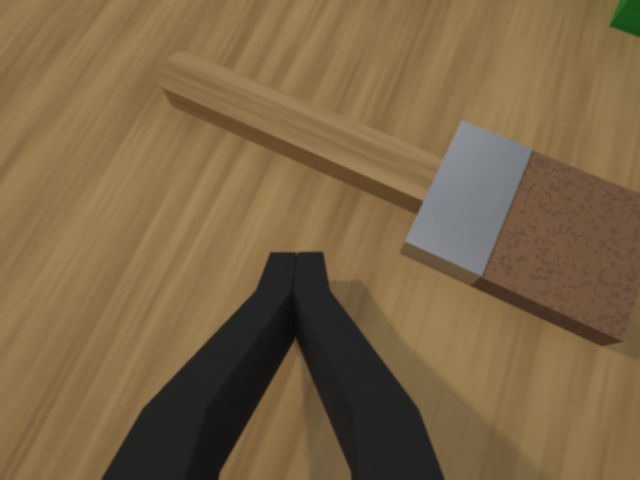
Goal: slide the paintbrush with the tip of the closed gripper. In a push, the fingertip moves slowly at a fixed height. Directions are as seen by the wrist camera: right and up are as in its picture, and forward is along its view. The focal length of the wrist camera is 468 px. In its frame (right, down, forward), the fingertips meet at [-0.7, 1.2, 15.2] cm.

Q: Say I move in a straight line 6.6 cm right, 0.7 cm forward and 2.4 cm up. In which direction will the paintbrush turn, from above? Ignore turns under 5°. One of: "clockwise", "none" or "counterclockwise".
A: counterclockwise

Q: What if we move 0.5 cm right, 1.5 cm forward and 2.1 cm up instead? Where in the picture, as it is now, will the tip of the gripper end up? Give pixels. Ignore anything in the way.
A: [313, 214]

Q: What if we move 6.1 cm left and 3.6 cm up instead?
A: [111, 165]

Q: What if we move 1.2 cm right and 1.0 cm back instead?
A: [334, 279]

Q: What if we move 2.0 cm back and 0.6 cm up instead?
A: [294, 259]

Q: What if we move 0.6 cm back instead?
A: [296, 278]

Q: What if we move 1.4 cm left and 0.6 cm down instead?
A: [255, 294]
